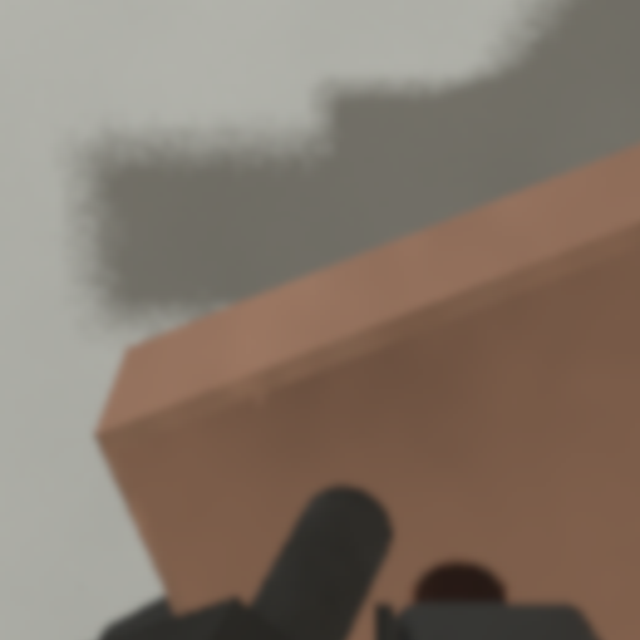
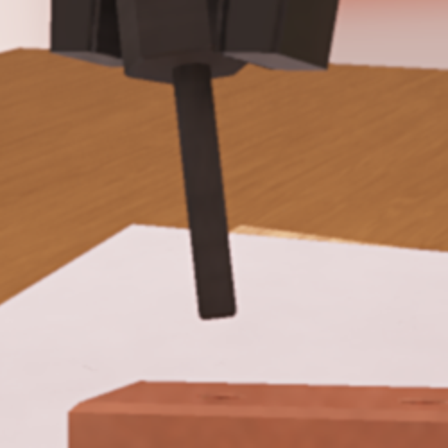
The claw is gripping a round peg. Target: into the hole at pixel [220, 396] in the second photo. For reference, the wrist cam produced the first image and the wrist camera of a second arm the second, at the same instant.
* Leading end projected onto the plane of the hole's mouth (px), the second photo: [217, 387]
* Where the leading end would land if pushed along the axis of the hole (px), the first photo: [353, 474]
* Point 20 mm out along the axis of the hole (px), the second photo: [222, 232]
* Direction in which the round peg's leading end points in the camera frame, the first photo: [0.28, -0.18, 0.94]
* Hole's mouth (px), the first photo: [460, 610]
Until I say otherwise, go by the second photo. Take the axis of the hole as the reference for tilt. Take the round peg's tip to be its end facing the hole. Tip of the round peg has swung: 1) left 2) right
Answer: 2
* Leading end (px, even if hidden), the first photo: [347, 527]
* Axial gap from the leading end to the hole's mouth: 8.9 mm
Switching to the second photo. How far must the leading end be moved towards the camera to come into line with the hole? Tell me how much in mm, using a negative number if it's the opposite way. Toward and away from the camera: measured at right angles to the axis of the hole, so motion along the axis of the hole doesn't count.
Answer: 10.2
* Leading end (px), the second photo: [218, 319]
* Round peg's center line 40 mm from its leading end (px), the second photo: [186, 23]
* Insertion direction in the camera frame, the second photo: [-0.01, 1.00, -0.02]
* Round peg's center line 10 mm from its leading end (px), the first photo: [314, 592]
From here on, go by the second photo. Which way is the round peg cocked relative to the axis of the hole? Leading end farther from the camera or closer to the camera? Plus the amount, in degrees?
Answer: Closer, 4 degrees
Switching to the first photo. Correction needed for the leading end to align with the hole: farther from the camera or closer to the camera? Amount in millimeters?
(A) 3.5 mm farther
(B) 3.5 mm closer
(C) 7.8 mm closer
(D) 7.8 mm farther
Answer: D
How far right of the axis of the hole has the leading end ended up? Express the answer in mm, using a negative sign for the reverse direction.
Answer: -6.6
